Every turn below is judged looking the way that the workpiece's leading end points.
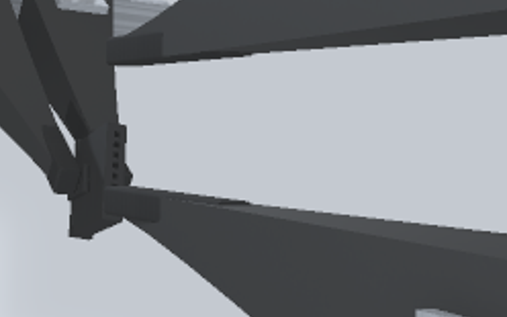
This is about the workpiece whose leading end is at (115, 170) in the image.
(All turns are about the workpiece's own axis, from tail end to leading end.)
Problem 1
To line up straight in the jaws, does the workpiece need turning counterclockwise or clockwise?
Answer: Clockwise

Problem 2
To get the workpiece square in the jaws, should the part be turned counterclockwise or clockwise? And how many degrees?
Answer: 5 degrees clockwise
